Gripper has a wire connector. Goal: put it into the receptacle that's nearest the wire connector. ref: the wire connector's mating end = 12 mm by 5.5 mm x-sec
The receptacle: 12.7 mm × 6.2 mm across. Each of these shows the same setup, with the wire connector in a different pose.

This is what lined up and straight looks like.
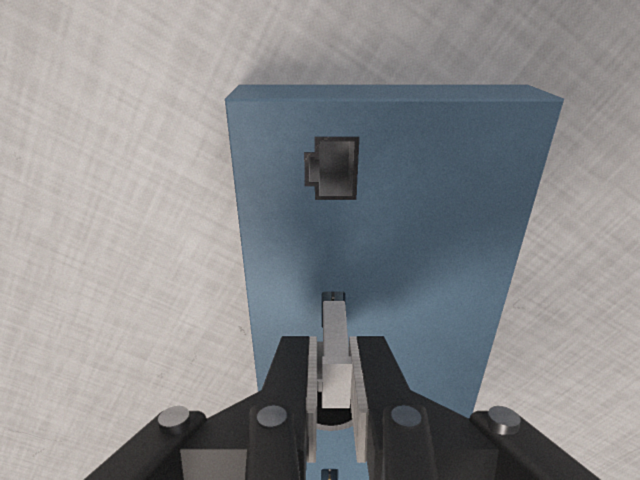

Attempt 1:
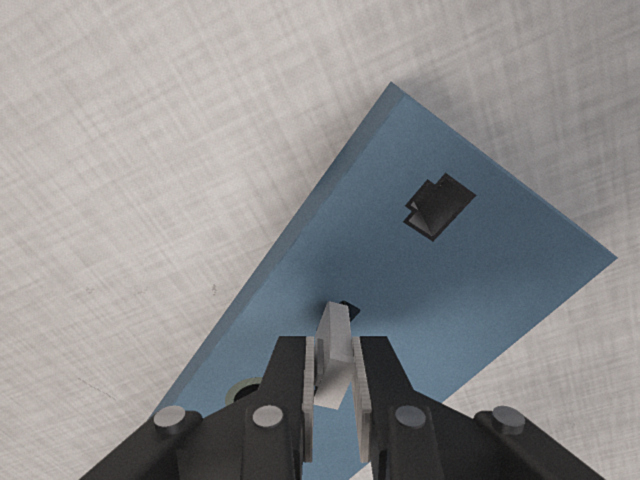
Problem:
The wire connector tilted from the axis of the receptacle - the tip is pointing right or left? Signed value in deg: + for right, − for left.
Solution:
-0.4
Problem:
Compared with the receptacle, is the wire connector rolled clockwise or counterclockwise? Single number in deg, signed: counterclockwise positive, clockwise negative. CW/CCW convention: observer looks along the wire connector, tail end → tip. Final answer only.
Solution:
+17.4
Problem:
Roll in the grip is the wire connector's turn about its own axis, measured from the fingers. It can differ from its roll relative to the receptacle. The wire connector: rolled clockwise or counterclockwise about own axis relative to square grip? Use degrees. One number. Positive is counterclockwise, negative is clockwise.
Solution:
-16.9
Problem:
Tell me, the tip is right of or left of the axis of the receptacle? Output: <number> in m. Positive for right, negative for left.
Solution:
-0.0018
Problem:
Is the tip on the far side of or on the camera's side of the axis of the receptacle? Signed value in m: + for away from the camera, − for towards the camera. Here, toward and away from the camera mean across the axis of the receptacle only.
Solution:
-0.0013
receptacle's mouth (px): (338, 320)
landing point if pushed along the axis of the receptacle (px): (330, 316)
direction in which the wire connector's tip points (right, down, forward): [0.00, -0.44, 0.90]

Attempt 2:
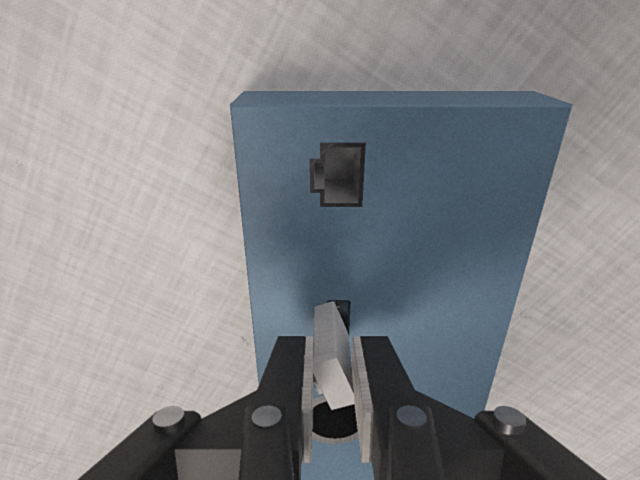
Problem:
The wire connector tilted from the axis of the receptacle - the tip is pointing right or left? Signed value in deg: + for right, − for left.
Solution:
-0.1
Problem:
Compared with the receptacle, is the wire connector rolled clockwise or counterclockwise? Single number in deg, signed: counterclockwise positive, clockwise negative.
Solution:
+20.7
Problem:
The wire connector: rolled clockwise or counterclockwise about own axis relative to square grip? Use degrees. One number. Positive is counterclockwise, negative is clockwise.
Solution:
+20.7
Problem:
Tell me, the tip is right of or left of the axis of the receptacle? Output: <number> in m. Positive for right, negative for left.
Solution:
-0.0017
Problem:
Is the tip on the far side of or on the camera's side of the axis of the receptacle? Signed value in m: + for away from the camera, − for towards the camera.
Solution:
+0.0001
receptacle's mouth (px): (338, 319)
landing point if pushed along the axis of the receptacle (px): (331, 320)
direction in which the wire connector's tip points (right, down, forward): [0.00, -0.44, 0.90]
